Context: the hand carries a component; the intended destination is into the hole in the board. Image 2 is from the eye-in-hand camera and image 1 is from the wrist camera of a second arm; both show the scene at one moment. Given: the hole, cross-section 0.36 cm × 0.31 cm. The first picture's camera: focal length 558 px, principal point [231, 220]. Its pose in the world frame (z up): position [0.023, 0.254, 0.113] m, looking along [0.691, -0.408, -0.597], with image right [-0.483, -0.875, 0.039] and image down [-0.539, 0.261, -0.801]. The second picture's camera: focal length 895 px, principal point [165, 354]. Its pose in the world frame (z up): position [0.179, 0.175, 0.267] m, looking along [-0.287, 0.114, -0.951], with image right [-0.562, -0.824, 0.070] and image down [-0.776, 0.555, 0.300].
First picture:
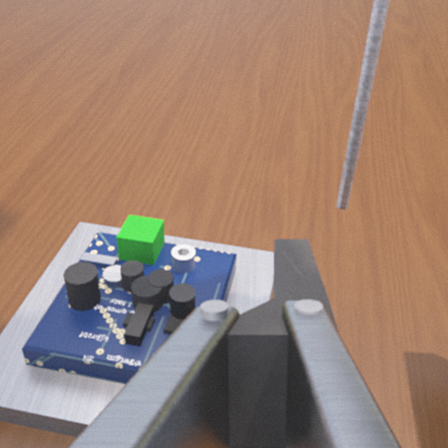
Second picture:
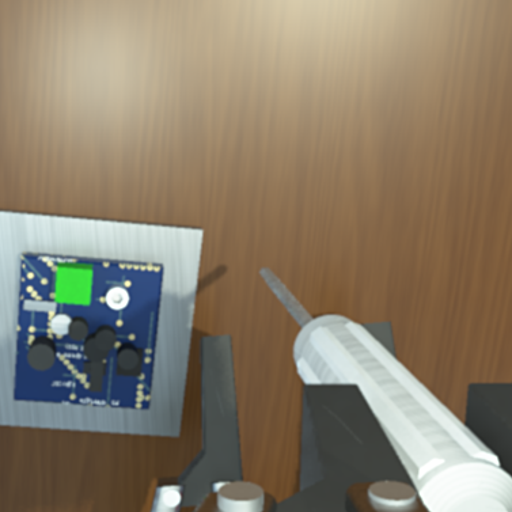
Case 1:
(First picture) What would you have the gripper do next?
Twist the component 7° clockwise, as seen from its tail end. Shift the component 40.2 mm to the left and 9.9 mm toward the viewer. Then push it straight in.
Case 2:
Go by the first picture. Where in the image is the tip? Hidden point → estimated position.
[342, 206]
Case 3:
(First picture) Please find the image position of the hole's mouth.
[183, 251]
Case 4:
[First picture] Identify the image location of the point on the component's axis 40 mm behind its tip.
[370, 57]
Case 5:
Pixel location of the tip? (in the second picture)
[265, 272]
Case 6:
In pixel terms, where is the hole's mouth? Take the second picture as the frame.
[117, 298]
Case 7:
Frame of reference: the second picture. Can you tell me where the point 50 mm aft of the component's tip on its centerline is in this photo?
[304, 320]
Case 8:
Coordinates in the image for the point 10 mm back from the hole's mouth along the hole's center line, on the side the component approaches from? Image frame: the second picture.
[118, 307]
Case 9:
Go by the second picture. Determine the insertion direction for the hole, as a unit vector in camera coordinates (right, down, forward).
[-0.07, -0.30, 0.95]
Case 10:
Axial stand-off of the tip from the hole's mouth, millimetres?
11.9 mm
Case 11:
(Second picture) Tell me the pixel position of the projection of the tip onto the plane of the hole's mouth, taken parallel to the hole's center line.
[257, 263]
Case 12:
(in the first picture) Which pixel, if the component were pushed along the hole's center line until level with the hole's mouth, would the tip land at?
[335, 242]
